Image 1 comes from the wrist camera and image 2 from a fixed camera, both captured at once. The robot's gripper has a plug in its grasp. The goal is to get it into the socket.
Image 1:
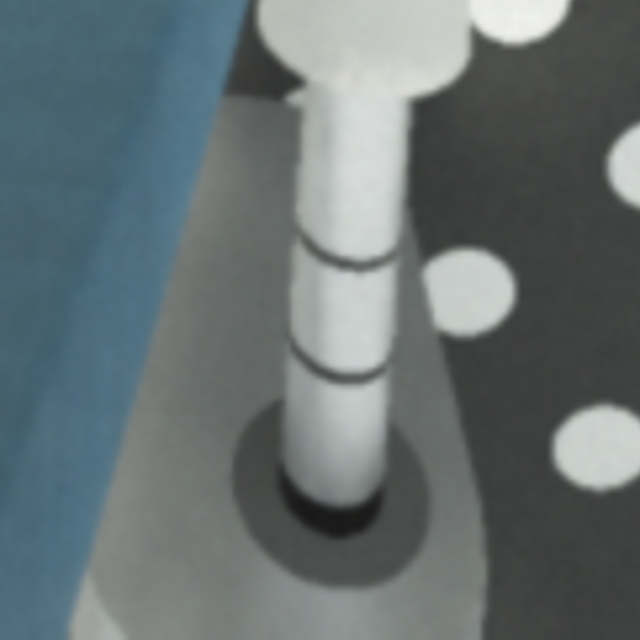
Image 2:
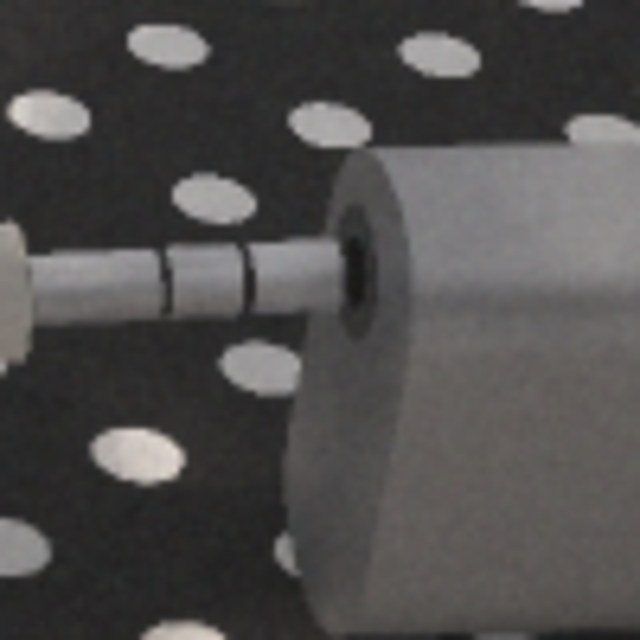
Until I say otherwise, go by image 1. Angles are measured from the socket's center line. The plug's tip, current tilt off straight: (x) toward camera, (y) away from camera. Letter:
x
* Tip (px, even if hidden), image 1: (330, 471)
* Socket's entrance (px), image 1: (330, 485)
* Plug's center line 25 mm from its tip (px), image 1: (356, 105)
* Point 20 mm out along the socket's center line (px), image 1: (345, 211)
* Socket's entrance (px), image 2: (355, 272)
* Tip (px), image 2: (344, 273)
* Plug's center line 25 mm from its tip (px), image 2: (71, 288)
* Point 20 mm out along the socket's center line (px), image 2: (140, 276)
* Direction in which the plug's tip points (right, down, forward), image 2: [0.99, -0.05, 0.12]
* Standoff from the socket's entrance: 1.0 mm
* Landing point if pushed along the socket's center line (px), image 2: (355, 273)
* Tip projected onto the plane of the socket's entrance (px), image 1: (330, 483)
